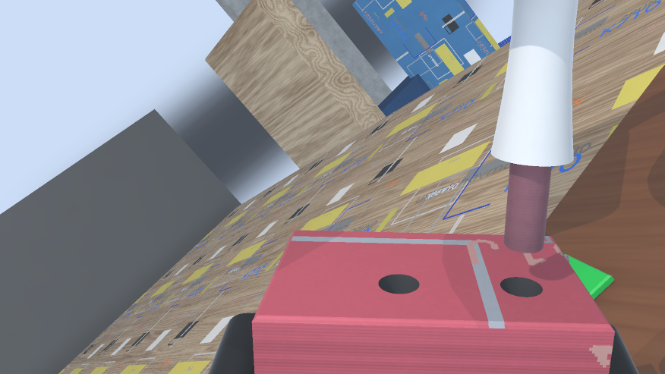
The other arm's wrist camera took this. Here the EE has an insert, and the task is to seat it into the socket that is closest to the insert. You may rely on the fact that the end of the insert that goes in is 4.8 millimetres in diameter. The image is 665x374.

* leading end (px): [523, 245]
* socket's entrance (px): [521, 286]
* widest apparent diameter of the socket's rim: 43 px
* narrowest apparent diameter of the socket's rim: 19 px
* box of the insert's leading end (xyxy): [503, 237, 543, 253]
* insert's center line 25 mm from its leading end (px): [542, 37]
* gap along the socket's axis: 0.56 cm
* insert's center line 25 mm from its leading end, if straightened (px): [541, 37]
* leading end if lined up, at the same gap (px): [524, 245]
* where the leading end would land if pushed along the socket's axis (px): [519, 286]

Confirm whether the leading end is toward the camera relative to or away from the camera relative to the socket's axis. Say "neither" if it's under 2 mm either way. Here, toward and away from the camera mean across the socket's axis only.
neither

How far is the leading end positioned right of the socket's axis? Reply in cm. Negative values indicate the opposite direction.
-0.02
